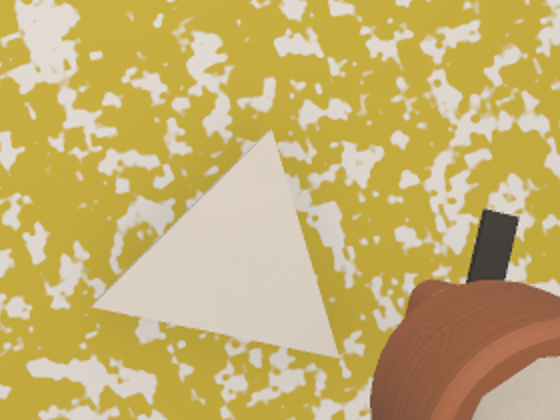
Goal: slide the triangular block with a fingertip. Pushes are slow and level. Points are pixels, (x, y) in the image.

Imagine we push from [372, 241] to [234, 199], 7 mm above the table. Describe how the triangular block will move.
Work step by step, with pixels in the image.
In the image, it goes mostly left.
The center of mass is at [233, 262].
The push's line passes above the center of mass.
Pushing left, above the center of mass, turns it counterclockwise.
Answer: It slides, and turns counterclockwise by about 30° (seen from above).
